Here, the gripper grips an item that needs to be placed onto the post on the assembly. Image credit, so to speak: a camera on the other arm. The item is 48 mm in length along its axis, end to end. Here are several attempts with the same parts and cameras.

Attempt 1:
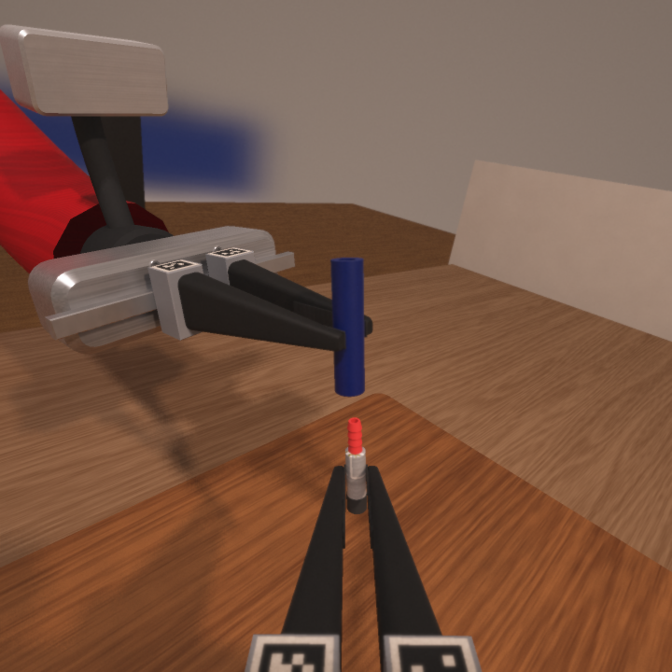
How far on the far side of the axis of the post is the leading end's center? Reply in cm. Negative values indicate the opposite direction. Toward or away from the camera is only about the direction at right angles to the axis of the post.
0.32
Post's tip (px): x=354, y=420
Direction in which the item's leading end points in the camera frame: [0.03, 0.96, 0.29]

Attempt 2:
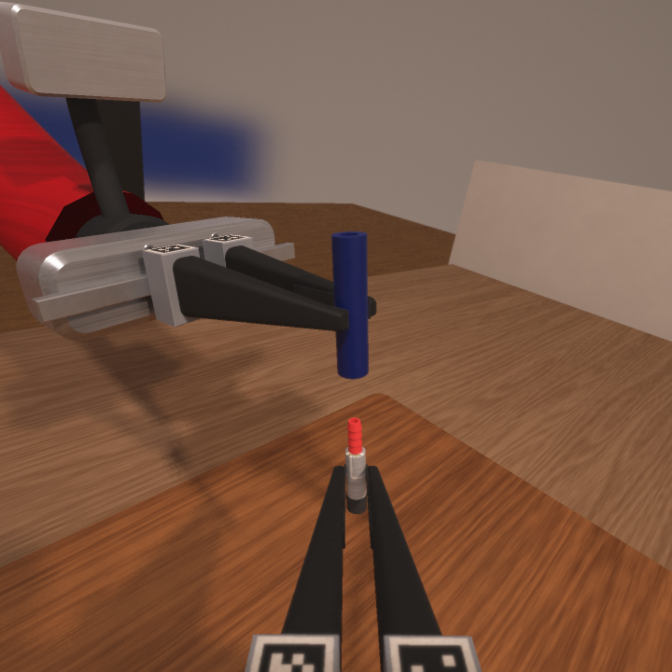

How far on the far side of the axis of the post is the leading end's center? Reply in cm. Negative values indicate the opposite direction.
0.00
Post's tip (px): x=354, y=420
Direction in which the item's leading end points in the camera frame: [0.04, 0.92, 0.38]

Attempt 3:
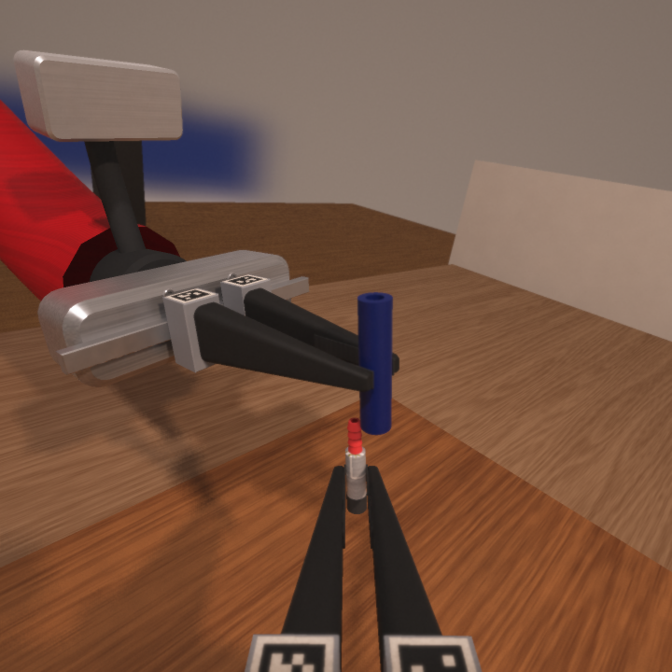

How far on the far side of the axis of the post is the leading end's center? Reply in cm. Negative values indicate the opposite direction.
-0.57
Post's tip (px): x=354, y=420
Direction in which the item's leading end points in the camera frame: [0.04, 0.92, 0.38]

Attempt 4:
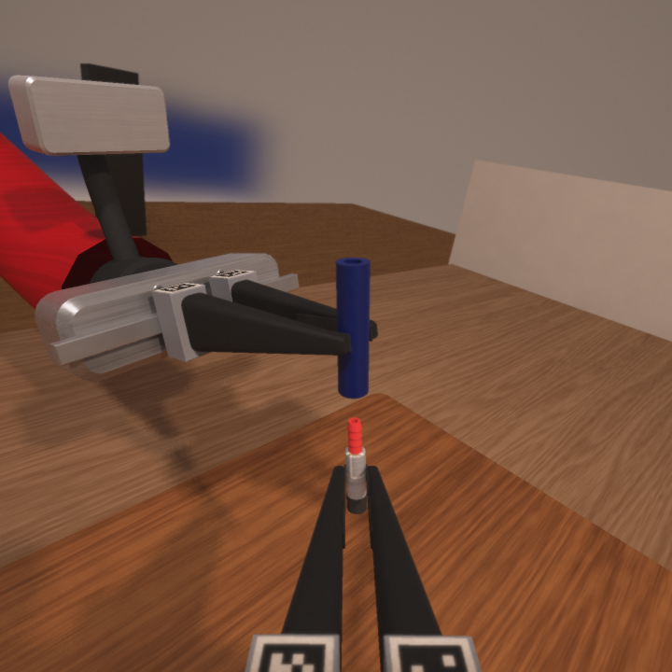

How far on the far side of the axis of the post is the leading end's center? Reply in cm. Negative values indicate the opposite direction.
0.18
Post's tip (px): x=354, y=420
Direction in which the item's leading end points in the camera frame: [0.02, 0.91, 0.40]

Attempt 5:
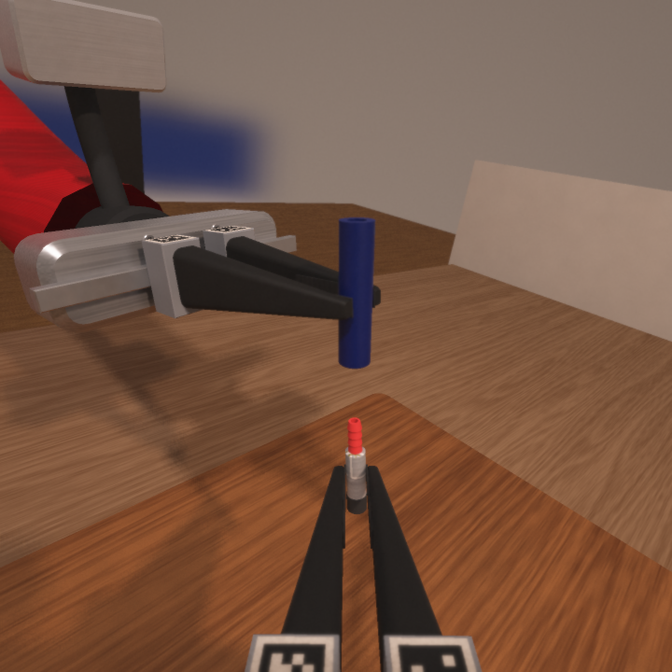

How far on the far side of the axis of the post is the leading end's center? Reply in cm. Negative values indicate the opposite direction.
-0.11
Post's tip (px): x=354, y=420
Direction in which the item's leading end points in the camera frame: [0.00, 0.92, 0.39]
